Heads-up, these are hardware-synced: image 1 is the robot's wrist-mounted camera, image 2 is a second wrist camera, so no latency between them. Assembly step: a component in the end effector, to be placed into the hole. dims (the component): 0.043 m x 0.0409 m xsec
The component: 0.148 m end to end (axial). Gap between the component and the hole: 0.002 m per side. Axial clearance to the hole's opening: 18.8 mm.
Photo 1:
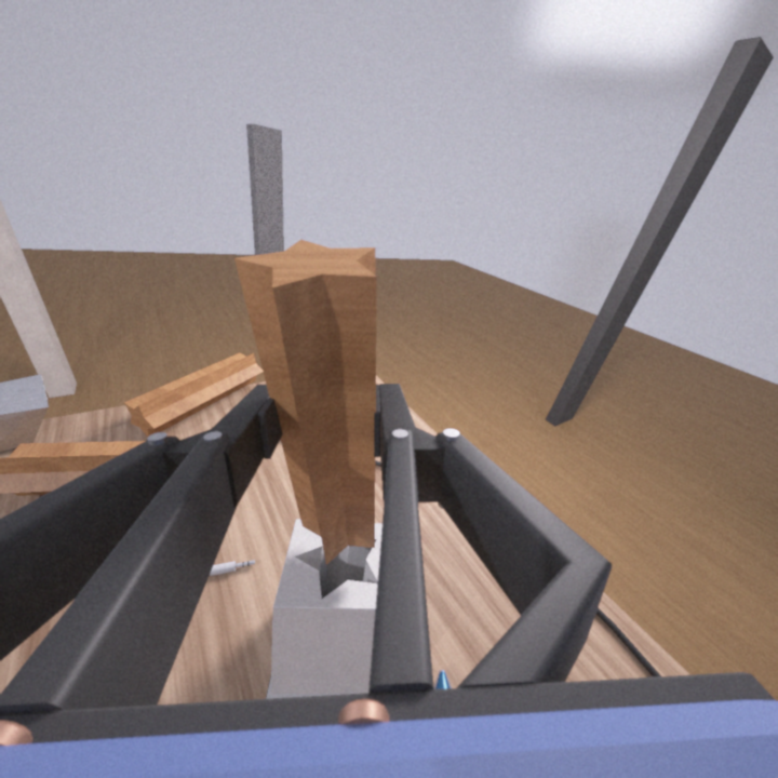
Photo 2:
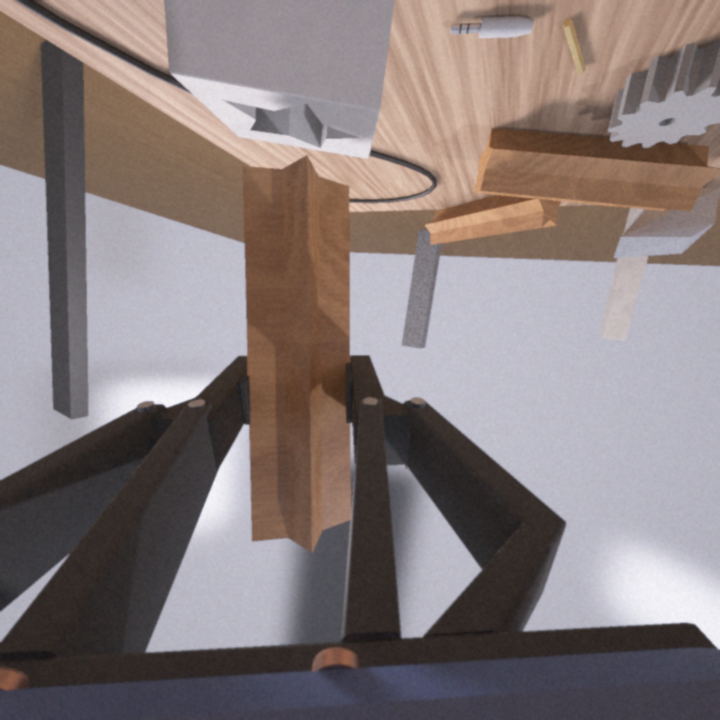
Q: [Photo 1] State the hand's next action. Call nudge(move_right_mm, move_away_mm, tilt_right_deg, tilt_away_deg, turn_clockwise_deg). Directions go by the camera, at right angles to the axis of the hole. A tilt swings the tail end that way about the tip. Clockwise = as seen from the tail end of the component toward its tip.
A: nudge(1.4, -5.5, 6, 18, 0)
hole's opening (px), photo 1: (341, 558)
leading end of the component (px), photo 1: (342, 525)
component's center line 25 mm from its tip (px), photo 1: (339, 500)
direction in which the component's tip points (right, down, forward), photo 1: [-0.03, 0.78, 0.62]
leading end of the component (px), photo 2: (296, 184)
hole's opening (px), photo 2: (294, 126)
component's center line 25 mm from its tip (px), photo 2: (297, 244)
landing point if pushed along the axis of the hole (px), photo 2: (299, 131)
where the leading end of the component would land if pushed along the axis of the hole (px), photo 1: (339, 550)
